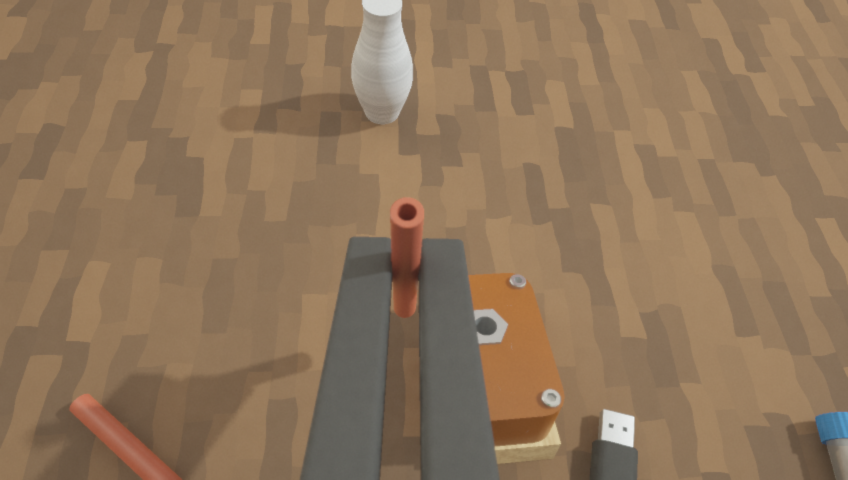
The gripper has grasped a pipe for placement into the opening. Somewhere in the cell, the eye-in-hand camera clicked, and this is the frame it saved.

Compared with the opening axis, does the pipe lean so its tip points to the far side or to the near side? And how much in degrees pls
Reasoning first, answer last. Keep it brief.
Tip at [404, 307]
50 mm back along its center line: [406, 255]
If it were straight, that would be at [407, 205]
The difference has a component of 42.8 px to the near side
At about 2.56 px/mm, that's 42.8 / 2.56 = 16.7 mm
Its rear end leans asin(16.7 / 50) = 20° that way, so its tip points to the far side
So: far side, 20 degrees

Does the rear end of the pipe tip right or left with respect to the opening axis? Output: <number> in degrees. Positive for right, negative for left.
2

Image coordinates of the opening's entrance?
[485, 325]

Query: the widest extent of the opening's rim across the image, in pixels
23 px

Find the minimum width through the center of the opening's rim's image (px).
19 px

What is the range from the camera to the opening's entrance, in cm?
21.1 cm

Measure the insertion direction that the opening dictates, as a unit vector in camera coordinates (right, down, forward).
[-0.04, 0.68, 0.73]

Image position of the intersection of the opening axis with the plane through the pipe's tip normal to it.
[488, 310]

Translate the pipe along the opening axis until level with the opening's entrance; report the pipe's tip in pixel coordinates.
[404, 322]
